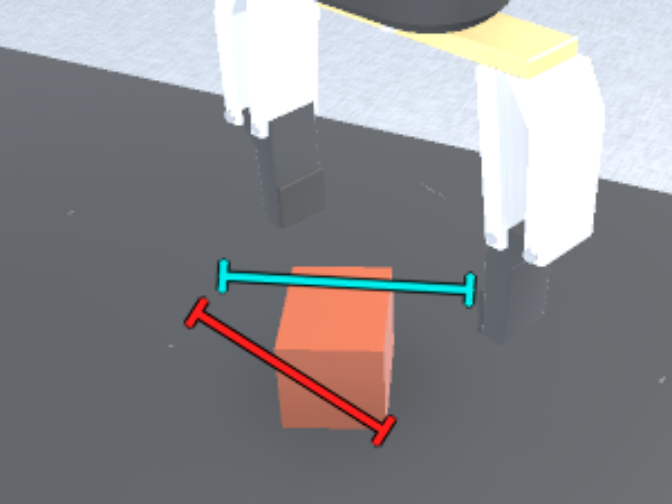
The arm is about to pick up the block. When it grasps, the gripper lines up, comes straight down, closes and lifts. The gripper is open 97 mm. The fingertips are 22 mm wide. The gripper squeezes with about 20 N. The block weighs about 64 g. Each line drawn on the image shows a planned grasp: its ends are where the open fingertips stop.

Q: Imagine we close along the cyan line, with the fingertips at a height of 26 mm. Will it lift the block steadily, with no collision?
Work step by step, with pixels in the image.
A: Open fingertips: (223, 276) and (469, 289)
Way in: clear.
The fingers overlap it by 10 mm from their tips.
Width at the pads: 37 mm
Once gripped, the pads press on it head-on.
Weight: about 64 g
Center of mass: (338, 345), 24 mm horizontally from the middle of where it's gripped
The pads can hold that.
Answer: Yes
